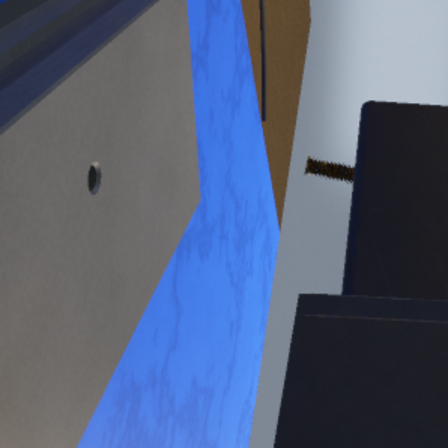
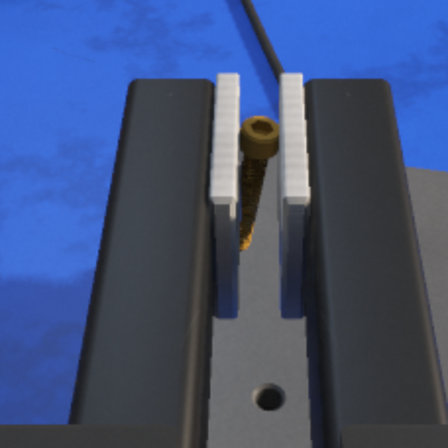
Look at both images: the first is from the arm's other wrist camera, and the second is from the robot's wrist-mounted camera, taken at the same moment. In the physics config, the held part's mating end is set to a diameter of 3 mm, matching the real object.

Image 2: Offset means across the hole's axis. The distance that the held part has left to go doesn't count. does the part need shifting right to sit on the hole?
yes
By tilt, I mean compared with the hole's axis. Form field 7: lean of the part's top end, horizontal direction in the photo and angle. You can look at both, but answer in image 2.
Right, 9°
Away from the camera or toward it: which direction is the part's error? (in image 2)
Away from the camera.
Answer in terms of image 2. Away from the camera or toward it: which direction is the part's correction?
Toward the camera.
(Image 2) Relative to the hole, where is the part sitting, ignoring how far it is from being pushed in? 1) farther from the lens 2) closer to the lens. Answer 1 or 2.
1
